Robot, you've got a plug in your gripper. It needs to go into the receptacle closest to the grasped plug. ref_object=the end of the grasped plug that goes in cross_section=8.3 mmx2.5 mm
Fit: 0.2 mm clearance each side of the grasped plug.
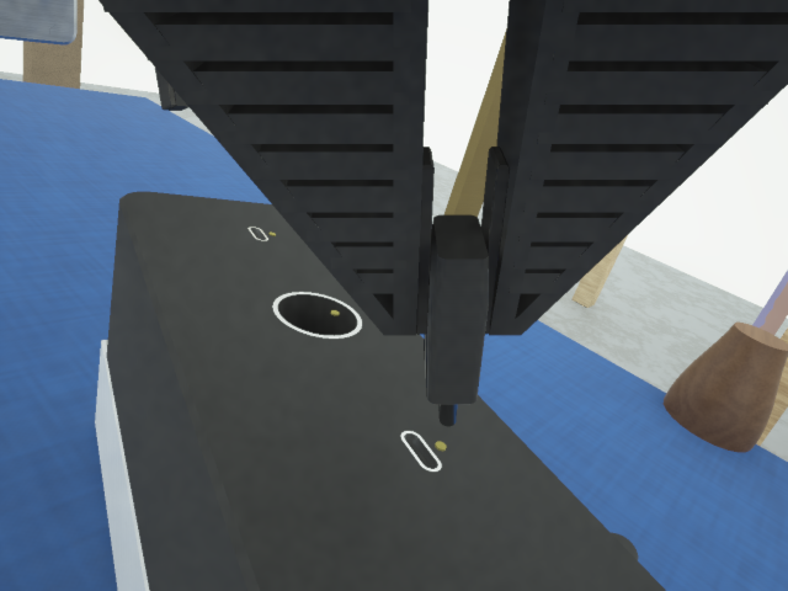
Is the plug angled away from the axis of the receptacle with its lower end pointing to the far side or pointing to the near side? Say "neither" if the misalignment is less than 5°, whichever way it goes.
far side

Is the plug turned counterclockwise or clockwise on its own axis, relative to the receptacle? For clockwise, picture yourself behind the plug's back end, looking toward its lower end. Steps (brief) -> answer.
Across its lower end, its midline runs from [438, 407] to [454, 407]
Matched to the receptacle, that would run from [439, 409] to [452, 404]
So it's rolled about 29° clockwise
=> clockwise

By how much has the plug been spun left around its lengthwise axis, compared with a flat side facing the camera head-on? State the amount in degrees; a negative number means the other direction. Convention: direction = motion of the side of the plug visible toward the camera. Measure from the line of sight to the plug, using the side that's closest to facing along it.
-8

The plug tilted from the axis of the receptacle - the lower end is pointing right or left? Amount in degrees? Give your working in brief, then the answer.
Lower end at [446, 407]
30 mm back along its center line: [459, 236]
If it were straight, that would be at [517, 228]
The difference has a component of 49.1 px left
At about 7.84 px/mm, that's 49.1 / 7.84 = 6.3 mm
Its back end leans asin(6.3 / 30) = 12° that way, so its lower end points right
=> 12° right

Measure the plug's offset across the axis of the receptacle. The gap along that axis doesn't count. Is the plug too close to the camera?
Yes.

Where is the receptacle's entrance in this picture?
[420, 450]

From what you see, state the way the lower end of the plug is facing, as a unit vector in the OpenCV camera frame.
[0.00, 0.82, 0.57]

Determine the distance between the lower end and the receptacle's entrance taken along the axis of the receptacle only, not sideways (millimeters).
12.0

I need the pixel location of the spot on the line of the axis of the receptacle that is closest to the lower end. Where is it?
[442, 393]

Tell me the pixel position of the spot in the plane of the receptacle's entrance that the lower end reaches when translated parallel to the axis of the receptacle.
[422, 465]

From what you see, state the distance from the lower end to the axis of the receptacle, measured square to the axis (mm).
3.5
